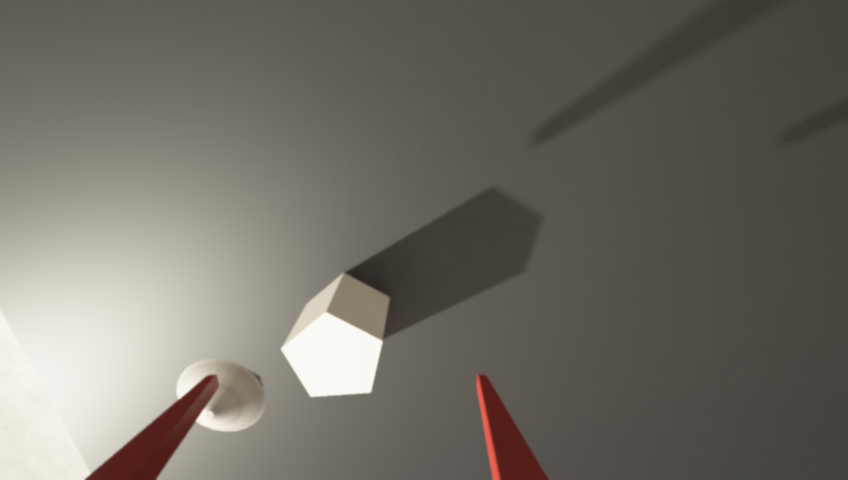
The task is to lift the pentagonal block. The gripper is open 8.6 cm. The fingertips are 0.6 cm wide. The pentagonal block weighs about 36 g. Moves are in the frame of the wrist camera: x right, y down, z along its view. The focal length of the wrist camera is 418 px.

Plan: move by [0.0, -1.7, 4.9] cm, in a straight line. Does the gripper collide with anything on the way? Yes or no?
No

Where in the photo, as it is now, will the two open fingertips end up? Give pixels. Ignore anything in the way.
[272, 305] and [463, 305]
